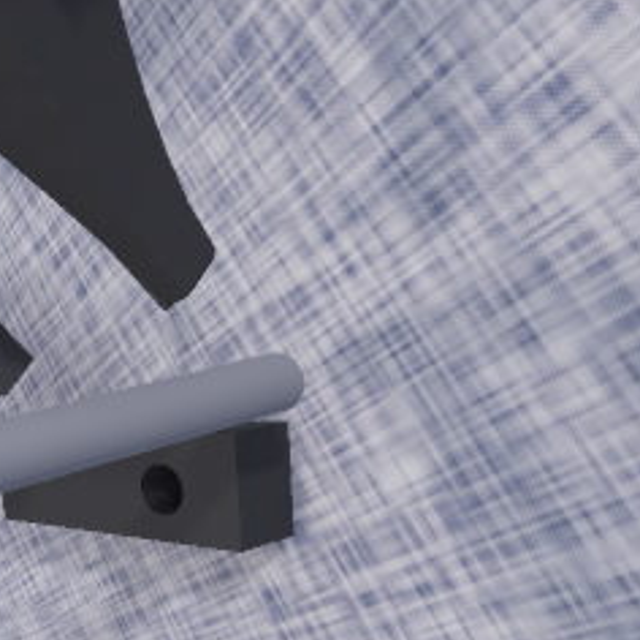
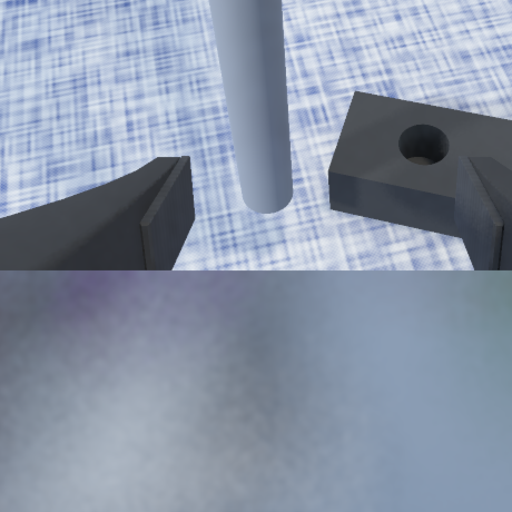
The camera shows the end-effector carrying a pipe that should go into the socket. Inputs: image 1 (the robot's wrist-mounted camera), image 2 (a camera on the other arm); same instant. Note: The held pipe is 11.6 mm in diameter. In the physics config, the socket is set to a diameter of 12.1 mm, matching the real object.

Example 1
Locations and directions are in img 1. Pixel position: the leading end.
(276, 382)
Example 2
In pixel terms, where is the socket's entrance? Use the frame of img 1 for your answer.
(161, 489)
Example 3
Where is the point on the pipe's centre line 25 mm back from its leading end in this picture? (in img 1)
(182, 407)
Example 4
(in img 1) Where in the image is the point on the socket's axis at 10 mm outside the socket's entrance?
(129, 498)
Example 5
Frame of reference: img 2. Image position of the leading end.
(267, 192)
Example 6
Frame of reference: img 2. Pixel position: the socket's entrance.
(423, 144)
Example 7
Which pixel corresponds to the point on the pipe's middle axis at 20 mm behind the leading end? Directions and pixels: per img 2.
(261, 135)
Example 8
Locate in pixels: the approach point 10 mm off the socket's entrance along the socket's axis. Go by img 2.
(427, 117)
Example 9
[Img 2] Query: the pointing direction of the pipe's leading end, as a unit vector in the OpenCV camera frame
[-0.01, 0.57, 0.82]
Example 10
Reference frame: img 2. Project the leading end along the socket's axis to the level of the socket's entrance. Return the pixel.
(268, 196)
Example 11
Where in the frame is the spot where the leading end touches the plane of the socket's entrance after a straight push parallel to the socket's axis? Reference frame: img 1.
(282, 381)
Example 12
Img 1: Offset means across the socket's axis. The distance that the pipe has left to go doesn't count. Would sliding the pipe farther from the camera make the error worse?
No
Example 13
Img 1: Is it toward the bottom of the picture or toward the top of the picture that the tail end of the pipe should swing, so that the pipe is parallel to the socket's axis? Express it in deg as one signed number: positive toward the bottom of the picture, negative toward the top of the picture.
-2
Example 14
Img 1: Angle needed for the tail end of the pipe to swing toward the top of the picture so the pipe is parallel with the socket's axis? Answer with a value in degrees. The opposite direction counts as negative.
+2
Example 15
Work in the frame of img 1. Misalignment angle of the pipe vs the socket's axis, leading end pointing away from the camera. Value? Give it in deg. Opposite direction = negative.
-2
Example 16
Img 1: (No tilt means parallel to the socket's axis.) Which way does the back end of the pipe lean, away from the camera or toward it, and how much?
Away from the camera, 2 degrees.
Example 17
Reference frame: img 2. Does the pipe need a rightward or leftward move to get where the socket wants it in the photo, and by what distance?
Rightward, 36.4 mm
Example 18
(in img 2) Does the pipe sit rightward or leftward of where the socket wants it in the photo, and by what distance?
Leftward, 36.4 mm
